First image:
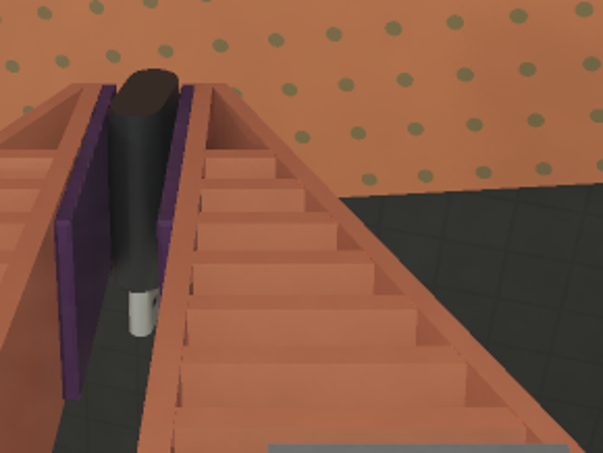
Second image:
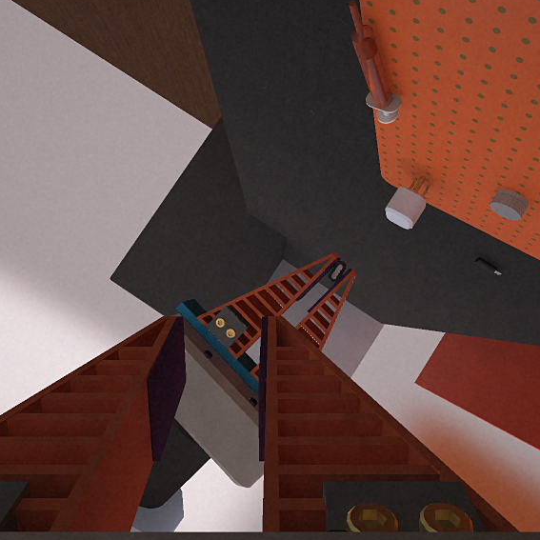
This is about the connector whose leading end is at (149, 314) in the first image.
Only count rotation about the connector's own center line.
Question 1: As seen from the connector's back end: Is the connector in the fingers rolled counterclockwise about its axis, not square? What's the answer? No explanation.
no

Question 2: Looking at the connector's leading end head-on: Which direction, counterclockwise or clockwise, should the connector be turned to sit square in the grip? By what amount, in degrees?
12.0° clockwise

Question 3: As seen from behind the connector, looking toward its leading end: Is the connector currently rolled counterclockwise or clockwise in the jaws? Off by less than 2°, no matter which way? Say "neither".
clockwise
